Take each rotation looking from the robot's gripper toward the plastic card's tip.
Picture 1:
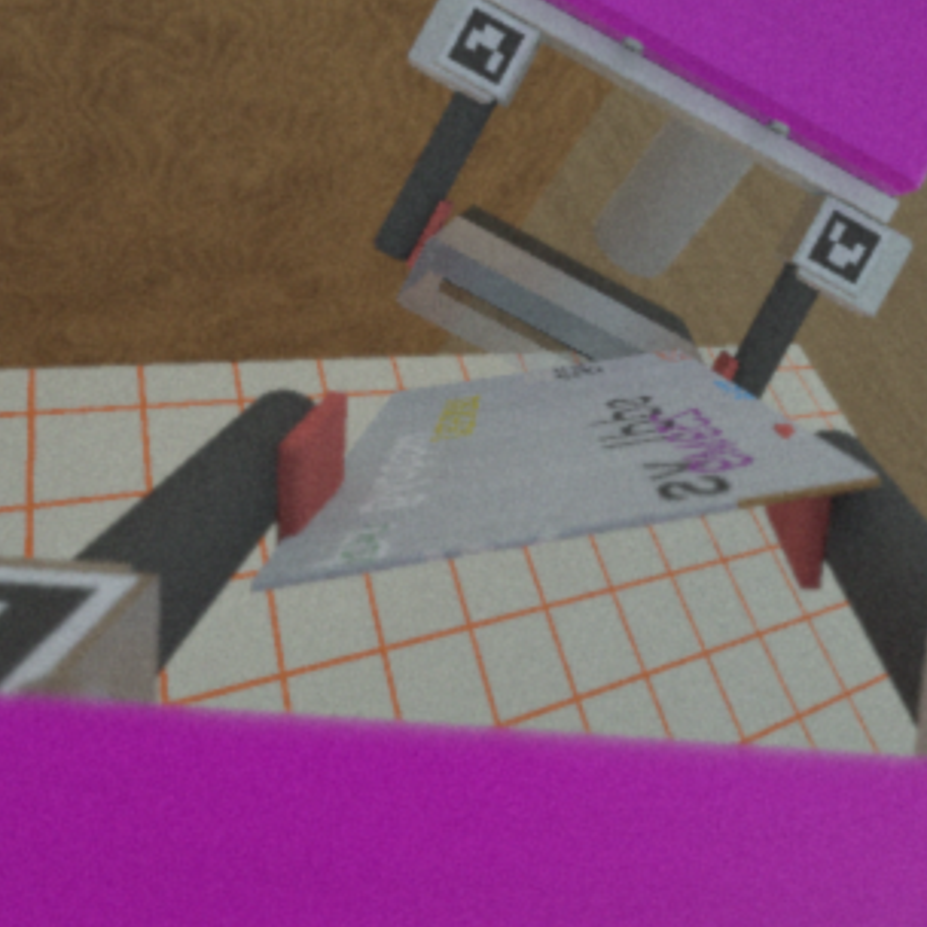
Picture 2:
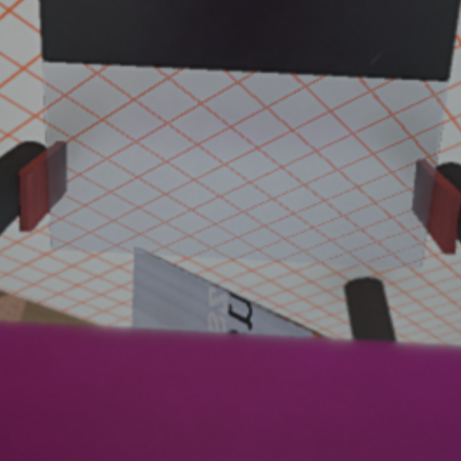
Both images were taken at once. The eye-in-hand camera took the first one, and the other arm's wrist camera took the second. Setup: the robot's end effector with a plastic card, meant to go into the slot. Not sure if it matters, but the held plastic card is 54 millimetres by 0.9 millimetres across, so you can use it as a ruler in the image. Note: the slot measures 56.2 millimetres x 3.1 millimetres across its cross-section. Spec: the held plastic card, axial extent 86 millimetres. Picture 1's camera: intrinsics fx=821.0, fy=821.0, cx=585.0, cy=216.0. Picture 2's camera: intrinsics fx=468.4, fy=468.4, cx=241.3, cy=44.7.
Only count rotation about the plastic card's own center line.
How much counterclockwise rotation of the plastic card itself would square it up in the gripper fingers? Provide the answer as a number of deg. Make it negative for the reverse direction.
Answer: -12

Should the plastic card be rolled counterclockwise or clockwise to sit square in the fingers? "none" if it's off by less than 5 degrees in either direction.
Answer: Clockwise
